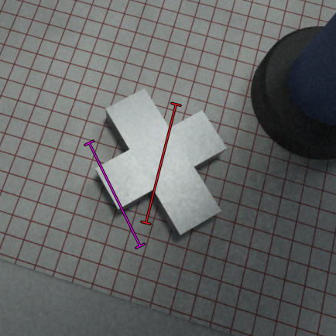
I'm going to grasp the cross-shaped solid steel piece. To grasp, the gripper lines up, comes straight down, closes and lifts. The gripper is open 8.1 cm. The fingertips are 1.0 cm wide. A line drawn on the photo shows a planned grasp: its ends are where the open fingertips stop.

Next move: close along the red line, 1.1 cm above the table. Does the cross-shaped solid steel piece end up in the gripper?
Yes.
